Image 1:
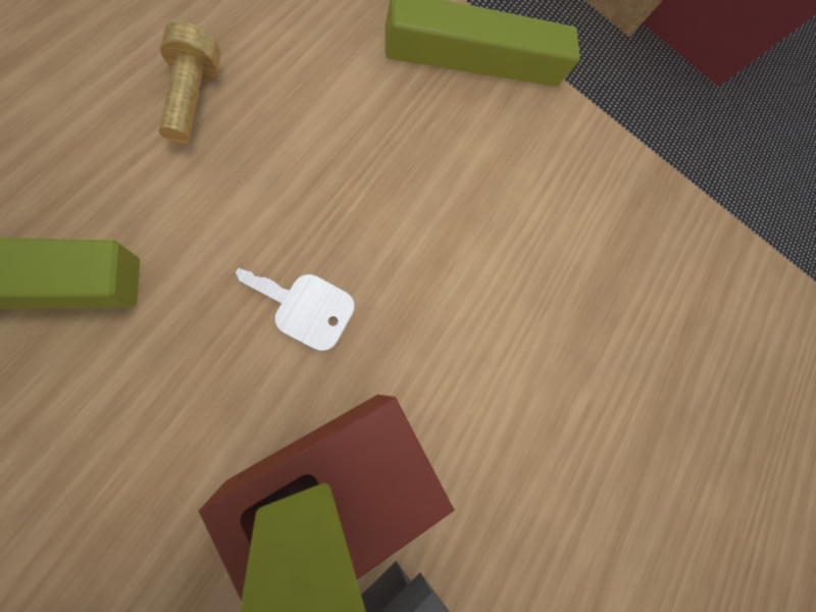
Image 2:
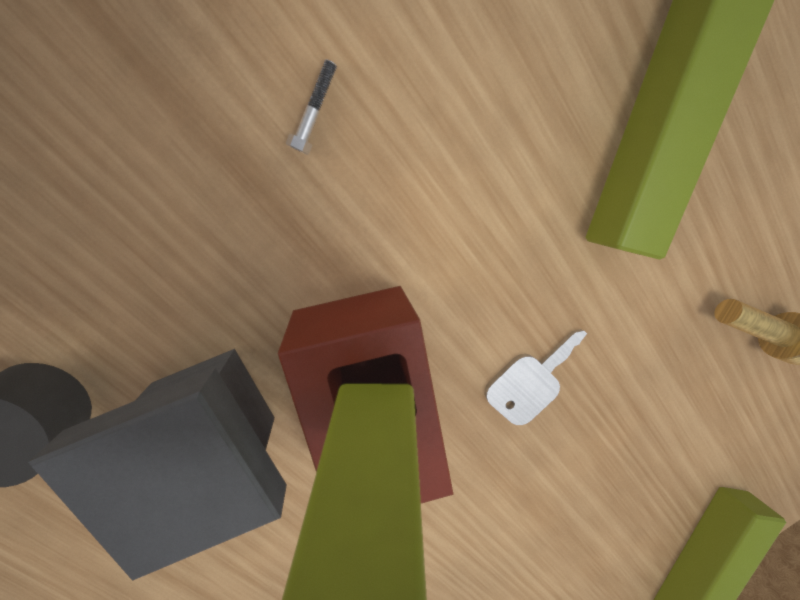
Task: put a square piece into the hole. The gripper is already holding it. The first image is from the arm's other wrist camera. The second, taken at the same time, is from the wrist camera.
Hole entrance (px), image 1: [292, 528]
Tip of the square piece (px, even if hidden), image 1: [301, 528]
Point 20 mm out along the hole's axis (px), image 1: [288, 558]
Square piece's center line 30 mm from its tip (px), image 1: [307, 603]
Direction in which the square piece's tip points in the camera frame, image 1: [-0.29, 0.06, 0.95]
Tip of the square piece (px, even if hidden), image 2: [376, 413]
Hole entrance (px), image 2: [373, 395]
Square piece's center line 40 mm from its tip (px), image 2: [364, 554]
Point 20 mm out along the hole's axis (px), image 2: [380, 441]
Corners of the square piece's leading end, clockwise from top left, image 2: [344, 385], [409, 385], [408, 440], [346, 440]
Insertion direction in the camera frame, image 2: [-0.15, -0.29, 0.95]
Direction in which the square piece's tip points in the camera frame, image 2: [0.00, -0.32, 0.95]
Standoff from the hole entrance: 5 mm
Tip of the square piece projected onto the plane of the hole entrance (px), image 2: [375, 404]
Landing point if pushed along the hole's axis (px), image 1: [302, 522]

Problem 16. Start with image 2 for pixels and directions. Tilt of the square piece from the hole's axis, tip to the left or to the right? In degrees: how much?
Right, 8°

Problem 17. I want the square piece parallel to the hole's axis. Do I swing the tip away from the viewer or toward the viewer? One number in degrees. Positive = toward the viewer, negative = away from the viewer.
-1

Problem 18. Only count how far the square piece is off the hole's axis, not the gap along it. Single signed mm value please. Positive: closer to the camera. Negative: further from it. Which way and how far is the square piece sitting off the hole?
-3

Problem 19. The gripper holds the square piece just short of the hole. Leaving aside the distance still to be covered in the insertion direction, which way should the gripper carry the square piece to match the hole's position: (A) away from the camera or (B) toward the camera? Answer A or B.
B

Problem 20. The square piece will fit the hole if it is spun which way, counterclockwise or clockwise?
counterclockwise
